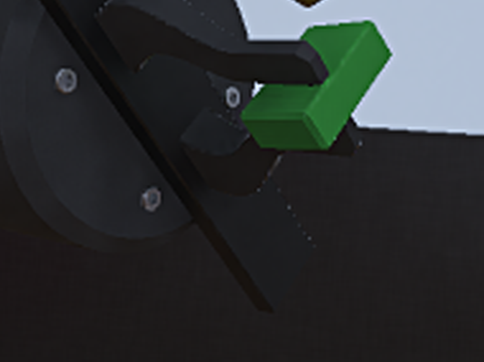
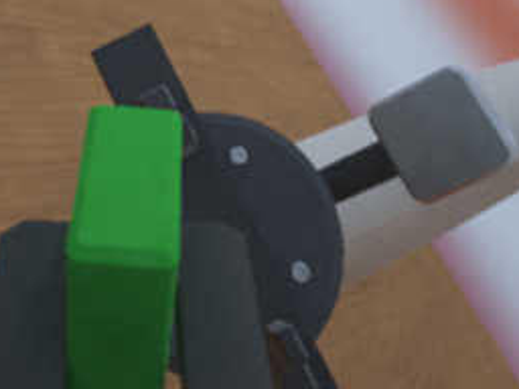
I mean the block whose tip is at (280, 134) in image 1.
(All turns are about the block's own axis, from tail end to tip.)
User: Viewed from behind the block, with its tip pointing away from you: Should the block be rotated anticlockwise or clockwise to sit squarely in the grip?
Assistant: Anticlockwise

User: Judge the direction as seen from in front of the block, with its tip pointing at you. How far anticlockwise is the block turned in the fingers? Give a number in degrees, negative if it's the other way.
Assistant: 5

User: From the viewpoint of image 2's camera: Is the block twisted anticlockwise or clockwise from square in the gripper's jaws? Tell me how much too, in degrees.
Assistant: 5° clockwise

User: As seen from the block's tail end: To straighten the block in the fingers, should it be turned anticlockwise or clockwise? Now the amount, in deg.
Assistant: 5° anticlockwise
